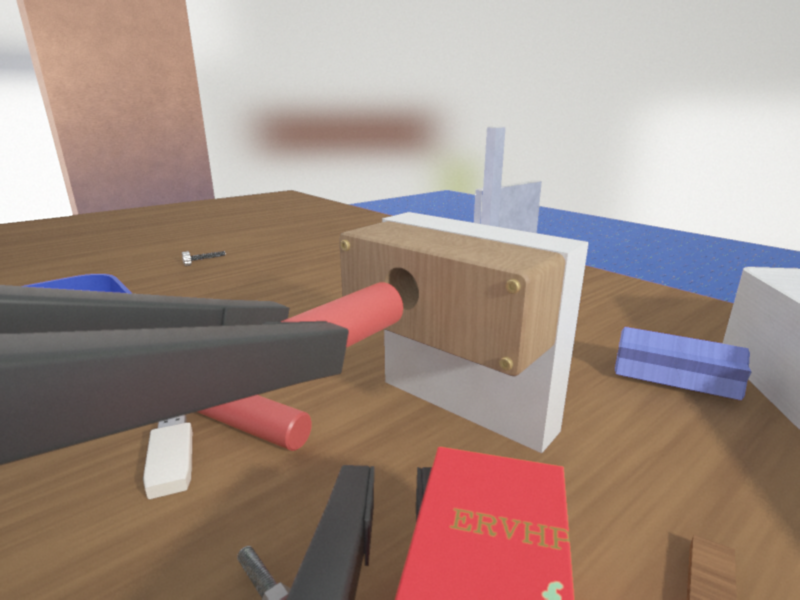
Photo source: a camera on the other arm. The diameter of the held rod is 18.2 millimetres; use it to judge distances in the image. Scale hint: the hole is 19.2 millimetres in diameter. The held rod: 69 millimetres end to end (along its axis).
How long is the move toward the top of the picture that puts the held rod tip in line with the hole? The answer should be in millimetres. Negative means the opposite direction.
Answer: 2.9

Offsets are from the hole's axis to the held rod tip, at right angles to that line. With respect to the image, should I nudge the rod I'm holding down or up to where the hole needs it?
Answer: up

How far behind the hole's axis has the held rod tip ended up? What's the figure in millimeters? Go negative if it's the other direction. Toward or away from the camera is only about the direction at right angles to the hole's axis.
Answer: 2.1

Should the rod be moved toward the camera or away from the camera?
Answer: toward the camera

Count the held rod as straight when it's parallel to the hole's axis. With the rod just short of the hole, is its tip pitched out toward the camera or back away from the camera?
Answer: Back away from the camera
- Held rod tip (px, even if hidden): (387, 302)
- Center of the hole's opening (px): (401, 288)
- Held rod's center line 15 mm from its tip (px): (363, 313)
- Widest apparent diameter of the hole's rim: 44 px
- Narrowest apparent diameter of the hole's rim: 32 px
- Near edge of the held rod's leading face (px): (400, 297)
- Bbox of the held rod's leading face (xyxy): [372, 284, 402, 320]
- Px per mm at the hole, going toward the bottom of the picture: 2.3
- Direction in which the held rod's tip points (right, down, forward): [0.61, -0.29, 0.73]
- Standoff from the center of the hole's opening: 9.0 mm
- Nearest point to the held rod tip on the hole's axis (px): (387, 294)
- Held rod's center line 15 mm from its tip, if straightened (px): (362, 313)
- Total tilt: 2.2°
